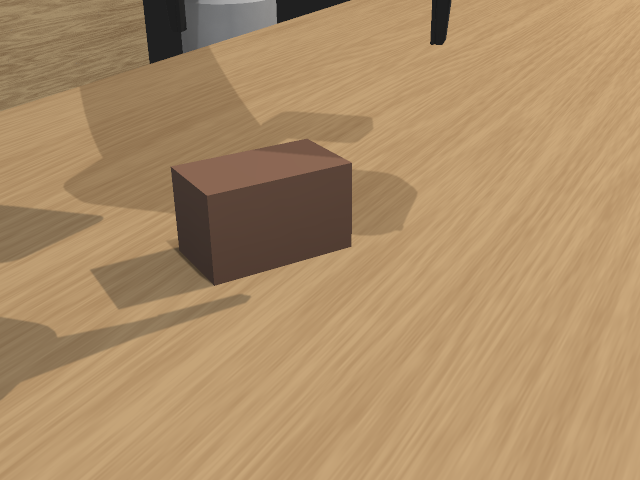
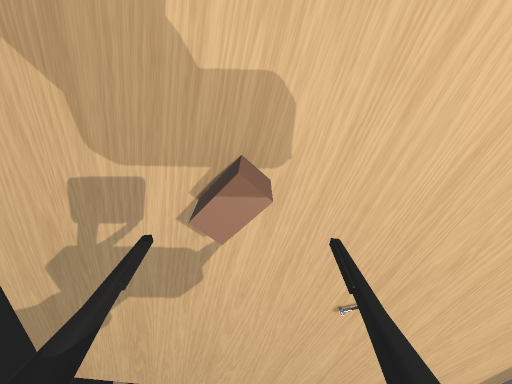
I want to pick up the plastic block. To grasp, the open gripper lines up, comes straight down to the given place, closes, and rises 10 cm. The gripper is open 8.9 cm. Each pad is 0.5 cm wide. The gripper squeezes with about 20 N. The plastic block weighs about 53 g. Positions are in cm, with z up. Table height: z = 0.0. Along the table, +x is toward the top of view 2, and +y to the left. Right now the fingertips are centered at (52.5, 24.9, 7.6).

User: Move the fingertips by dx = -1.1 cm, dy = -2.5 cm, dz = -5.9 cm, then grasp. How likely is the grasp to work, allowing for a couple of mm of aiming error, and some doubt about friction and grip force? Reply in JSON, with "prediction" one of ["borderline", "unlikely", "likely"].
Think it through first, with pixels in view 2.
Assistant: Open fingertips: (221, 195) and (337, 197)
Their height above the table: 1.6 cm
Way in: a finger hits the plastic block at (216, 204).
Answer: {"prediction": "unlikely"}

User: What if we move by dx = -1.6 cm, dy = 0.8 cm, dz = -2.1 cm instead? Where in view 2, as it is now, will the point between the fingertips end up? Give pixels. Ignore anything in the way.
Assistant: (232, 234)

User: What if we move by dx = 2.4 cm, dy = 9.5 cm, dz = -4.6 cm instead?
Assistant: (95, 160)

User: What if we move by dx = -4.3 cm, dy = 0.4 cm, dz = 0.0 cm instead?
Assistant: (237, 292)

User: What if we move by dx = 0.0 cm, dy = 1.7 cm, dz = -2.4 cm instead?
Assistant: (215, 211)

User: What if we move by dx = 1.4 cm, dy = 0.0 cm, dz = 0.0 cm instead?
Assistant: (240, 217)

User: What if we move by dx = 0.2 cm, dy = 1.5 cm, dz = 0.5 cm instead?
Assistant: (210, 243)

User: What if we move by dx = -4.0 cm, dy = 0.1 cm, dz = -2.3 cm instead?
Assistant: (243, 259)

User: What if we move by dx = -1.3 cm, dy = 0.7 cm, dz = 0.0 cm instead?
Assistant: (229, 258)
